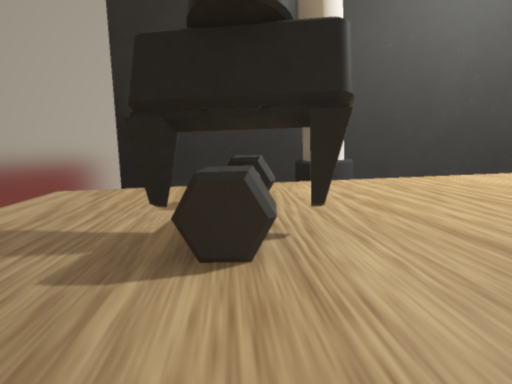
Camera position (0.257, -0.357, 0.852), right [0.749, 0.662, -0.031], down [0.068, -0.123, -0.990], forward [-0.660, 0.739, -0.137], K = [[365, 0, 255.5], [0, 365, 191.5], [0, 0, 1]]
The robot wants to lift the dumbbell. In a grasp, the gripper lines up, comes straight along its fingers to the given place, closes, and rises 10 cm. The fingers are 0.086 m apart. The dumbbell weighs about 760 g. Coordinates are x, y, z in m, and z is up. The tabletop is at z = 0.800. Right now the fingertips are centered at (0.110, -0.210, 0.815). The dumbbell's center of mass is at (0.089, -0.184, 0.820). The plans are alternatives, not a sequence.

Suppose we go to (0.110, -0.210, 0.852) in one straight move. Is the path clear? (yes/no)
yes

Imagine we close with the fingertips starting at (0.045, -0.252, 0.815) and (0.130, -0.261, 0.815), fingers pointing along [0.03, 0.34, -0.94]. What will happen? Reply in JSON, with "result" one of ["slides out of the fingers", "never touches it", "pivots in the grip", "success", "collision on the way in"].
{"result": "collision on the way in"}
